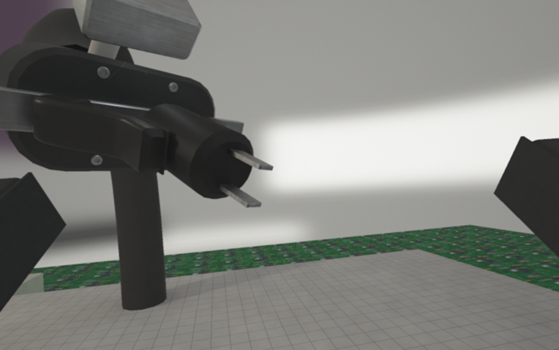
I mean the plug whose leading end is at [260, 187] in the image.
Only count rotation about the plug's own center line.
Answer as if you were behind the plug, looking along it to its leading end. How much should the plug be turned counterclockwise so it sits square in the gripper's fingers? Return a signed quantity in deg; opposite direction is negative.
-5
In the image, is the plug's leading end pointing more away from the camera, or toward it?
toward
